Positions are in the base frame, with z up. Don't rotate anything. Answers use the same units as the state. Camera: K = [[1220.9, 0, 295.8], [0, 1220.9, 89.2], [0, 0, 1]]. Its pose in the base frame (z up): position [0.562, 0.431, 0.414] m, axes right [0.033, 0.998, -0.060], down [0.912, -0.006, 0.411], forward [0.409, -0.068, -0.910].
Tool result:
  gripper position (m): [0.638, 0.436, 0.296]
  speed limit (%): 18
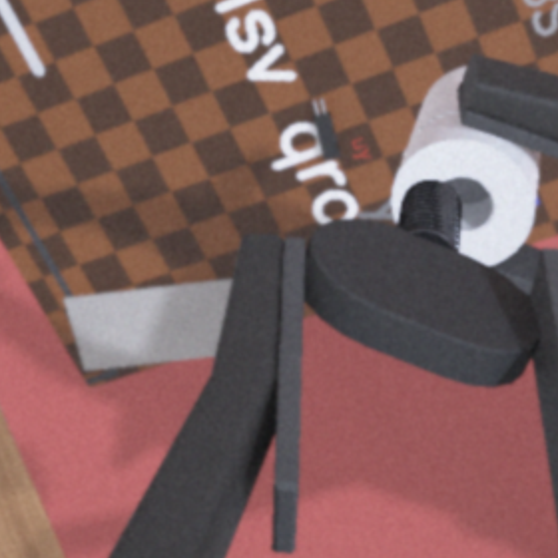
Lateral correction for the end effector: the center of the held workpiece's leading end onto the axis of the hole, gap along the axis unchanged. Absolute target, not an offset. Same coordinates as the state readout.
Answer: [0.646, 0.438, 0.297]

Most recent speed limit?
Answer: 18%

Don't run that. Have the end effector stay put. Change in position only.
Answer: [0.000, 0.000, 0.000]
